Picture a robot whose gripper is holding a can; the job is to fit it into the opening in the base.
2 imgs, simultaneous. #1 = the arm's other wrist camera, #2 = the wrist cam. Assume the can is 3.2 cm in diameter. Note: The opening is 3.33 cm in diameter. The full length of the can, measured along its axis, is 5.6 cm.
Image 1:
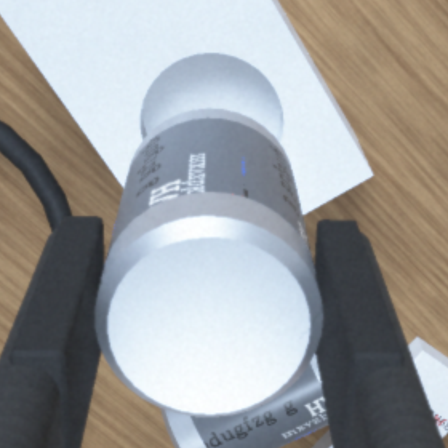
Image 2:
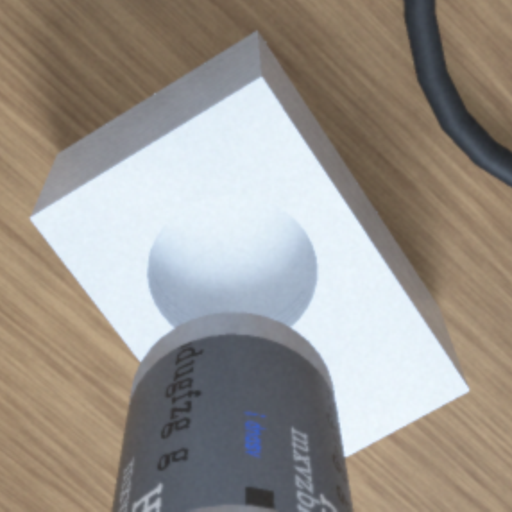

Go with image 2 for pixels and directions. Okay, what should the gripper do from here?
It's lined up and straight, so slide it straight in.
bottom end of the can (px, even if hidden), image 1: (211,185)
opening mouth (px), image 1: (212,124)
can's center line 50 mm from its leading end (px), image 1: (209,309)
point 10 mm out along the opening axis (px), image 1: (211,137)
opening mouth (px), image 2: (232,273)
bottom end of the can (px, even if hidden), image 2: (232,394)
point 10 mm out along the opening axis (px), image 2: (232,299)
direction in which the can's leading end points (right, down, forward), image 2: [-0.01, -0.30, 0.95]
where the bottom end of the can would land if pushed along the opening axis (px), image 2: (232,273)
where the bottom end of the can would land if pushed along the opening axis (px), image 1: (211,124)
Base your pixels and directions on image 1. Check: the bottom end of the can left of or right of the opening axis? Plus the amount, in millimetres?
0.0 mm
